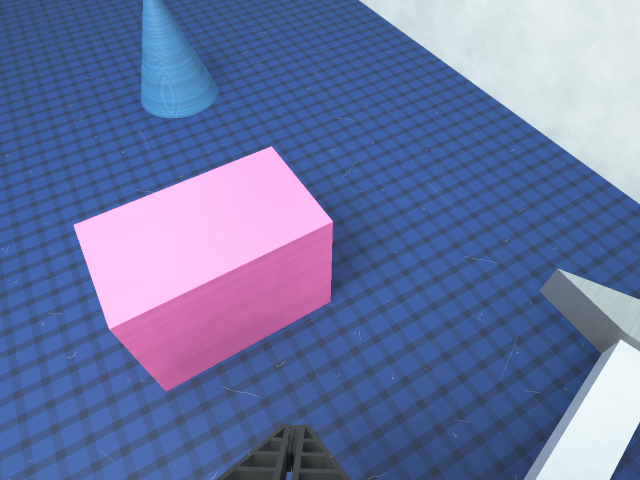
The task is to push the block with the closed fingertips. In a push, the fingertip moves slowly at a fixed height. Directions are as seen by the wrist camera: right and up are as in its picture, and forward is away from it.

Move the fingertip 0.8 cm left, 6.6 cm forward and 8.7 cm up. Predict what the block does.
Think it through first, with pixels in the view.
The push goes from (295, 433) to (285, 195).
In the view, it goes mostly up.
The center of mass is at (219, 268). Projected to the push's height, it's at (206, 232).
The push's line passes right of the center of mass.
Pushing up, right of the center of mass, turns it counterclockwise.
Answer: It slides, and turns counterclockwise by about 30° (seen from above).

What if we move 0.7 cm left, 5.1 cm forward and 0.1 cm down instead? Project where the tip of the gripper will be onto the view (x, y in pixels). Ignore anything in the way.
(287, 384)

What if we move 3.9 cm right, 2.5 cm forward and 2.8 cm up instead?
(397, 333)
